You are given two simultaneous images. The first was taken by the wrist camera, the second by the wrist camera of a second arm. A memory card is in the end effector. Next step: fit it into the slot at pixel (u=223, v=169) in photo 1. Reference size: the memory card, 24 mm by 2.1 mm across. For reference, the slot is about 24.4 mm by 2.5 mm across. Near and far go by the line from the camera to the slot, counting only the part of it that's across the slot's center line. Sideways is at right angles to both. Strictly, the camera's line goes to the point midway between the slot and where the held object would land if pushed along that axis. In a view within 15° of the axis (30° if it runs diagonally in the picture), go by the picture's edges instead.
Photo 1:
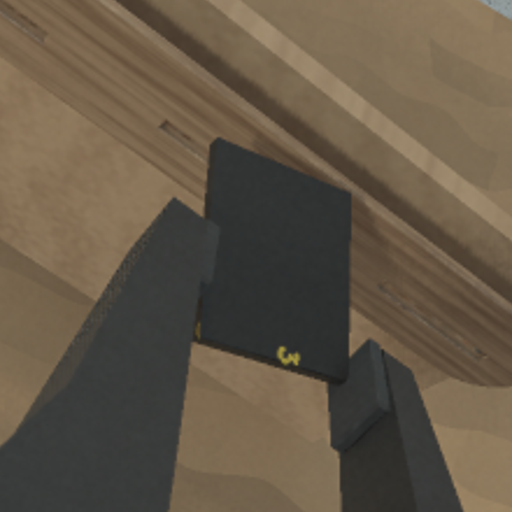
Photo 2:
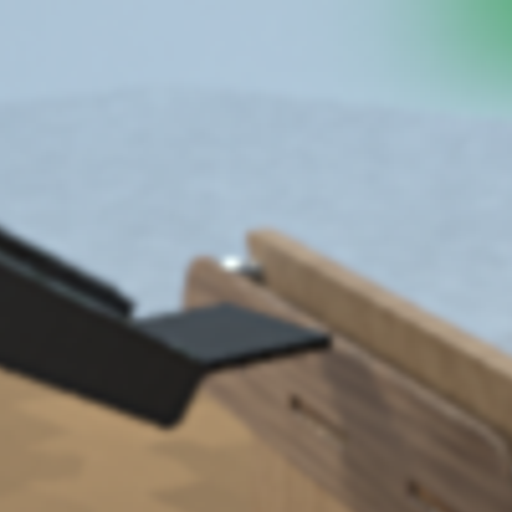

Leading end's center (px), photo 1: (283,168)
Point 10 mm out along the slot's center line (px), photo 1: (200,211)
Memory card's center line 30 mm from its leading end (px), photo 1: (273,350)
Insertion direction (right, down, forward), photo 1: [0.31, -0.75, 0.58]
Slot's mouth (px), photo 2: (318,421)
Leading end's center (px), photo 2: (279,324)
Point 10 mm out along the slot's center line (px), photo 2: (254,429)
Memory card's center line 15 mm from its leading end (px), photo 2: (194,341)
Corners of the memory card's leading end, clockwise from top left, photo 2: (228,301), (333,334), (332,349), (228,315)
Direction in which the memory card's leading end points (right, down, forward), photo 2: [0.69, -0.13, 0.71]
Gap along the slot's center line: 7.5 mm
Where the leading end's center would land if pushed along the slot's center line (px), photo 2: (327,319)
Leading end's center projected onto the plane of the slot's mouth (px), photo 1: (298,135)

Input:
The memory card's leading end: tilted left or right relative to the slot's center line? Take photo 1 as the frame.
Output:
Left

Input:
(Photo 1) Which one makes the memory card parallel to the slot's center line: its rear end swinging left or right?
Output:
Left

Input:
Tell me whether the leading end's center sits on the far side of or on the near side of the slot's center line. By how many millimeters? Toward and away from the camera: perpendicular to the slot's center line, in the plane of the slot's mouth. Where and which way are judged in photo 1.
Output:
Near side, 15.2 mm

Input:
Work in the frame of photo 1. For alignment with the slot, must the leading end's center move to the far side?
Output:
Yes

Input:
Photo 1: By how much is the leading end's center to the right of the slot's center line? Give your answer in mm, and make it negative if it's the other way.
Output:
+8.3

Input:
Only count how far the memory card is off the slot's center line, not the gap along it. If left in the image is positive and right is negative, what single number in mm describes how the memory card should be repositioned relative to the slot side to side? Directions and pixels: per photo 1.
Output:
+8.3 mm

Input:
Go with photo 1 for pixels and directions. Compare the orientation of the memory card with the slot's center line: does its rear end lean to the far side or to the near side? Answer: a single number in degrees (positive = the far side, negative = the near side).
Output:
+4.3

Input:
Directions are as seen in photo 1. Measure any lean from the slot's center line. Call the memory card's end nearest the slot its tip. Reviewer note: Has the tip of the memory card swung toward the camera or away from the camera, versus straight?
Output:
The tip has swung 4.3° toward the camera.
